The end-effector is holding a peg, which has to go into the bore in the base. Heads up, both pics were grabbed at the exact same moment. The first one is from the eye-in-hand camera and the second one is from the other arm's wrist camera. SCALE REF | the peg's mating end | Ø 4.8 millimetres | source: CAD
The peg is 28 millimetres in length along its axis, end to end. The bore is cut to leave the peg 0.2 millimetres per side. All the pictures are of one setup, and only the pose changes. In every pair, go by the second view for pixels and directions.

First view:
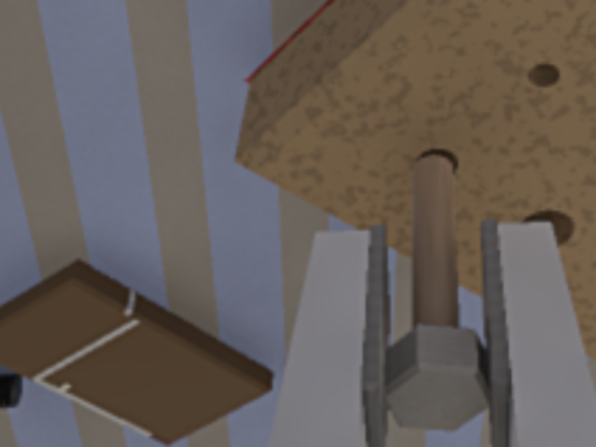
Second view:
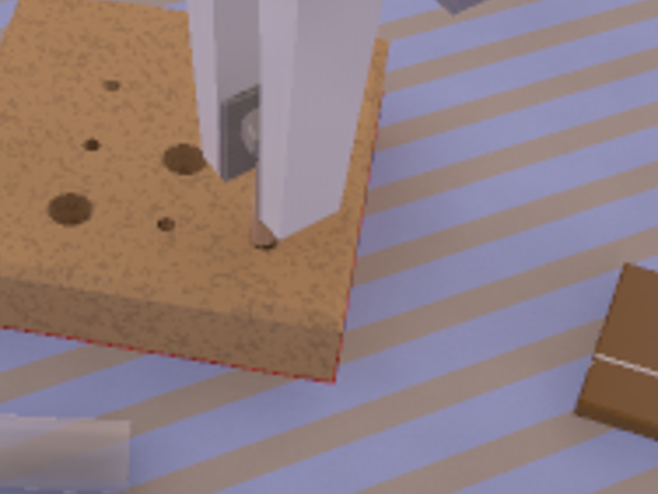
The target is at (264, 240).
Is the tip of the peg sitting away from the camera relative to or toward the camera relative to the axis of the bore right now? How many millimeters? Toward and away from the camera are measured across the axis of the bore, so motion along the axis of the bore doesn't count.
Toward, 1.1 mm

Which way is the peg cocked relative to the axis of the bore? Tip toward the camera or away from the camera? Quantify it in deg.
Away, 0.1 deg
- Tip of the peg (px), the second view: (261, 239)
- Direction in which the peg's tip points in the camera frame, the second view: [0.00, 0.60, 0.80]
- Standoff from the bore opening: 1.3 mm

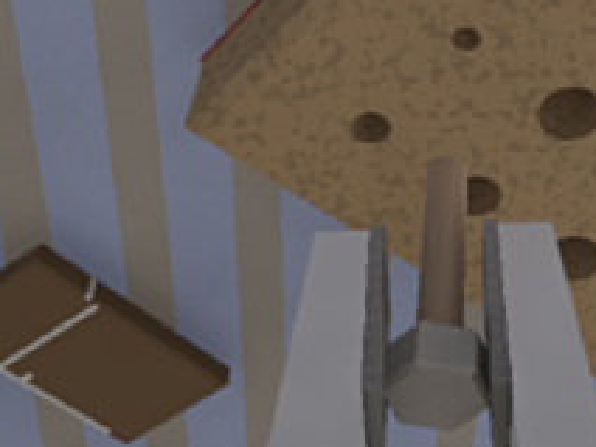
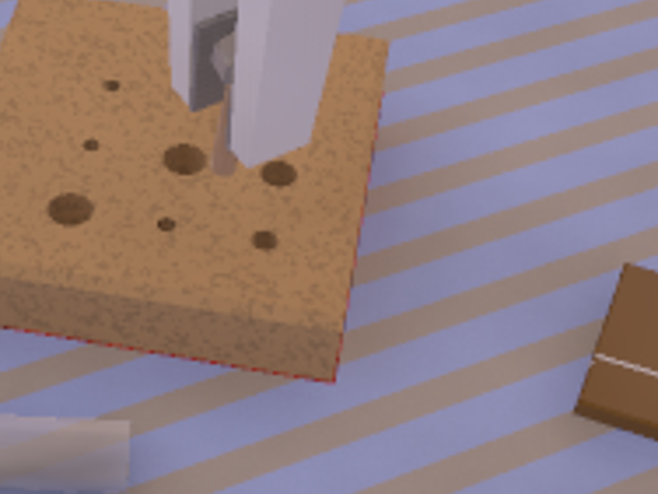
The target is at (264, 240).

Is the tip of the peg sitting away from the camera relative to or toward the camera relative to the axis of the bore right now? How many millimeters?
Away, 5.3 mm

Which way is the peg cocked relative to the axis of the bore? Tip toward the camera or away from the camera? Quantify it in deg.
Away, 0.9 deg
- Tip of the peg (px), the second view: (222, 170)
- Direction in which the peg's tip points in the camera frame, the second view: [-0.10, 0.58, 0.81]
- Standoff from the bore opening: 11.3 mm
